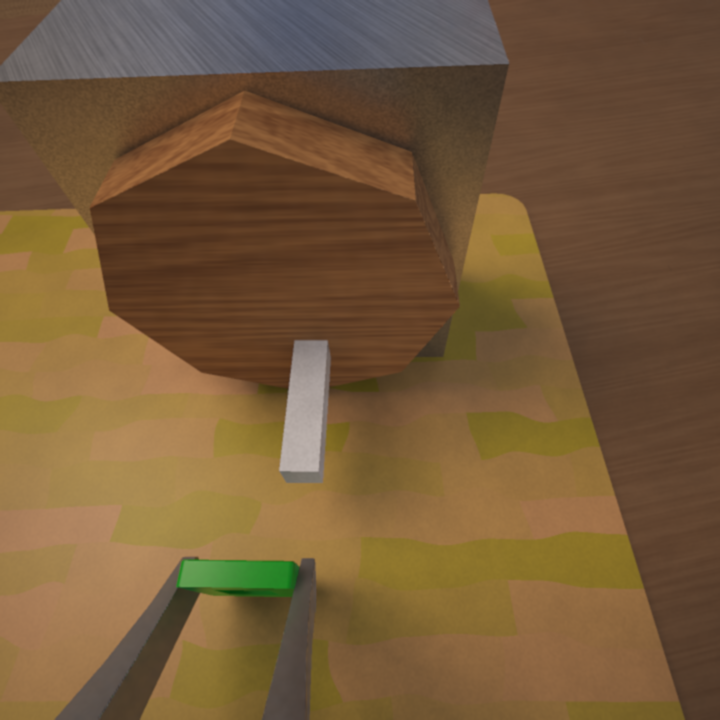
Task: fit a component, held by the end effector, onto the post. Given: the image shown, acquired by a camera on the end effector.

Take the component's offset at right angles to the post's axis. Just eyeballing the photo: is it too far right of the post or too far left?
It's too far left.

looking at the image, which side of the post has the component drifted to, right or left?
left

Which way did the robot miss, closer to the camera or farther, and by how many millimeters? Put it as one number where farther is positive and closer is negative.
+13.7 mm

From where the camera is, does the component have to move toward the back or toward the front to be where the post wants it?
front

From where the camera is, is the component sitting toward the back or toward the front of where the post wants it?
back
